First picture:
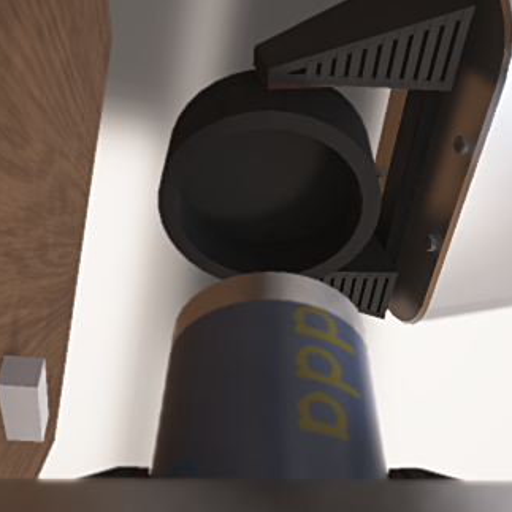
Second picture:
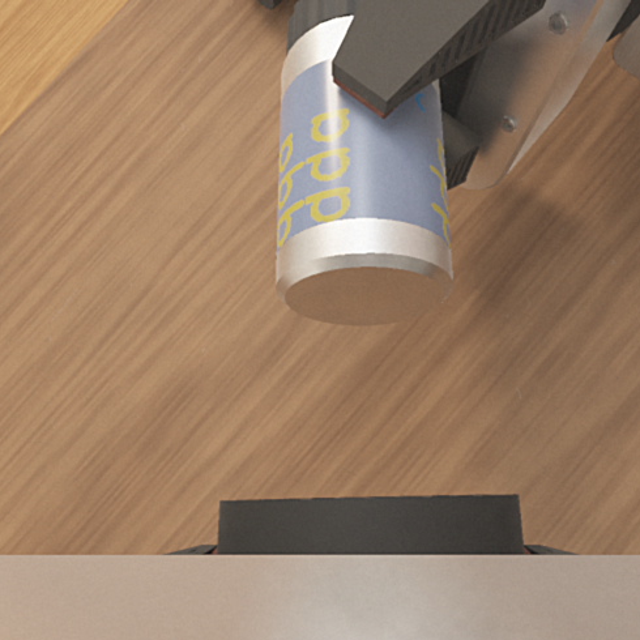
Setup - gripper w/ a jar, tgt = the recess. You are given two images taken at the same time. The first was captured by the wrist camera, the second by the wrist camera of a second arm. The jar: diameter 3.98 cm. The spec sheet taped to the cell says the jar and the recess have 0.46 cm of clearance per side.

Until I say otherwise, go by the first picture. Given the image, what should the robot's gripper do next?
It's lined up and straight, so guide it straight in.
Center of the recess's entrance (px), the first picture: (269, 209)
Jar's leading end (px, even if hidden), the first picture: (269, 333)
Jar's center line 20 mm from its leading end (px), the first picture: (269, 416)
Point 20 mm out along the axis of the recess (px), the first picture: (269, 260)
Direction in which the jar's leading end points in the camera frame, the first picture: [-0.01, -0.63, 0.78]
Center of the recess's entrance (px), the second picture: (369, 497)
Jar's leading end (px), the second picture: (364, 300)
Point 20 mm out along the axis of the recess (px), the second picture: (367, 400)
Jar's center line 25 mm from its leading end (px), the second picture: (362, 202)
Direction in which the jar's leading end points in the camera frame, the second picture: [0.02, 0.96, -0.27]
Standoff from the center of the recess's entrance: 42.7 mm
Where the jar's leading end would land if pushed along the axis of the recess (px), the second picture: (369, 497)
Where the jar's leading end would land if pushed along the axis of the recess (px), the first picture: (269, 209)
